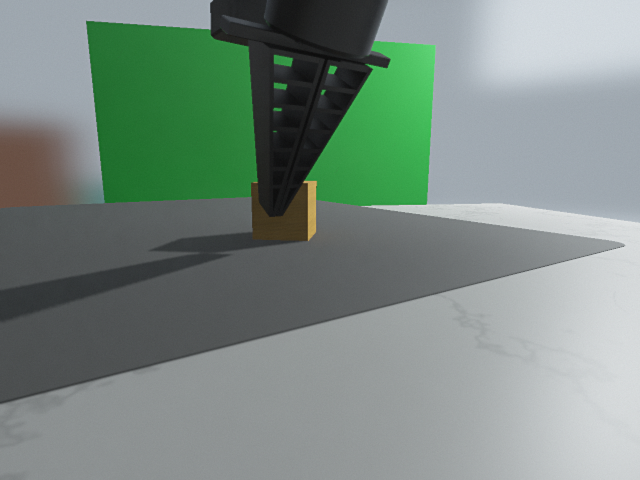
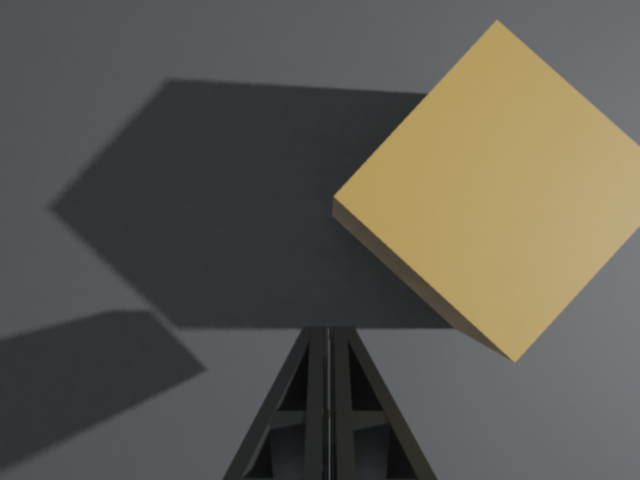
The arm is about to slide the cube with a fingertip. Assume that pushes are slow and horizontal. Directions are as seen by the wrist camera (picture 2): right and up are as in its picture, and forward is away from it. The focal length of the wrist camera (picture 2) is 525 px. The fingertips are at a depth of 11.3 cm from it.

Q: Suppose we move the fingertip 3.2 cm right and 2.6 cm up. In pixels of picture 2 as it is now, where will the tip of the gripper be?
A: (478, 239)

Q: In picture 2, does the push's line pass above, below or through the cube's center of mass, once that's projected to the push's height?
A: Below it

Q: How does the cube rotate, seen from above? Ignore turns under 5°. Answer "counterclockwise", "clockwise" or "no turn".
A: counterclockwise
